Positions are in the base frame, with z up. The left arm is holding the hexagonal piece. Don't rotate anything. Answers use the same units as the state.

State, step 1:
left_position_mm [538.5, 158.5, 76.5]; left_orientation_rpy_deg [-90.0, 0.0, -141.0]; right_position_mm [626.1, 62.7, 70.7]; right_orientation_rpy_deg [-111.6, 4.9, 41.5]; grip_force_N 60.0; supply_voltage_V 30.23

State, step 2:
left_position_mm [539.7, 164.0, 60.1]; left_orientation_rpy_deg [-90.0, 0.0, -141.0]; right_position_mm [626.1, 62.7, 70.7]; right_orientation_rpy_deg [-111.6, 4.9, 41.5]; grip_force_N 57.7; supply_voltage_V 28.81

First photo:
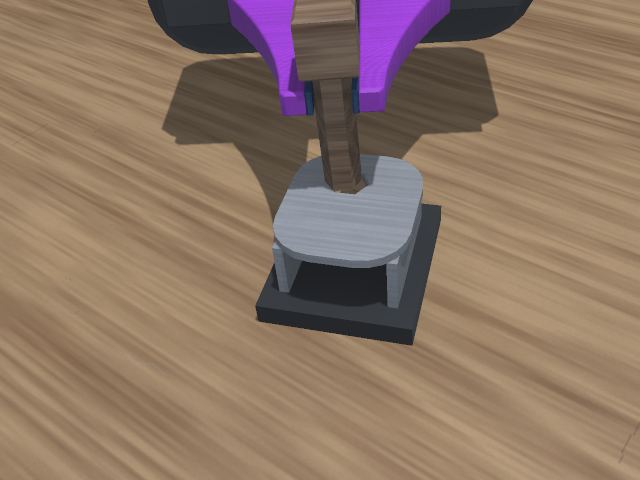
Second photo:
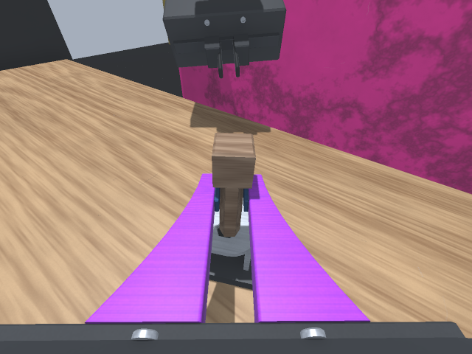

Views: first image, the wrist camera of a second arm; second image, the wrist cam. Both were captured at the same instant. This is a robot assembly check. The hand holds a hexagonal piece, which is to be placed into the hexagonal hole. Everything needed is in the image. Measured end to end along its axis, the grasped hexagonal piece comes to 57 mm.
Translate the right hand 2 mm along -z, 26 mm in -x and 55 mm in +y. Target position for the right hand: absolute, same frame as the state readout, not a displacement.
[600.1, 117.7, 68.7]

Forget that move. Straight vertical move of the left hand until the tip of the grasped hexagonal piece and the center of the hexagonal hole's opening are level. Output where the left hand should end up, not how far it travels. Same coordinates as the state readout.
[539.7, 164.0, 59.8]

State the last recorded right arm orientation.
[-111.6, 4.9, 41.5]
